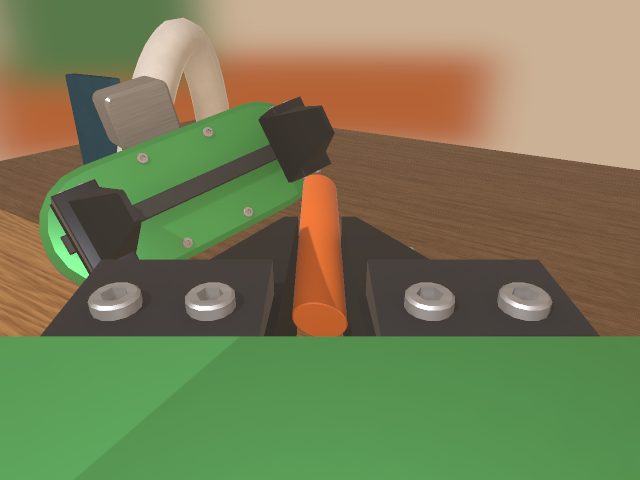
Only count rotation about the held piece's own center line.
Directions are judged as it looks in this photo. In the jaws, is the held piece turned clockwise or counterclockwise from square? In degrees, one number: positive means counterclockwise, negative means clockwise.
-22

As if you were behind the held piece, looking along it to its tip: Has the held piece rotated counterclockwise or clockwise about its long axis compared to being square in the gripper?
Clockwise

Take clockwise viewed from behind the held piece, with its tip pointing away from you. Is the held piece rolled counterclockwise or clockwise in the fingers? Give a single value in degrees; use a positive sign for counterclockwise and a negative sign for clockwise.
-22
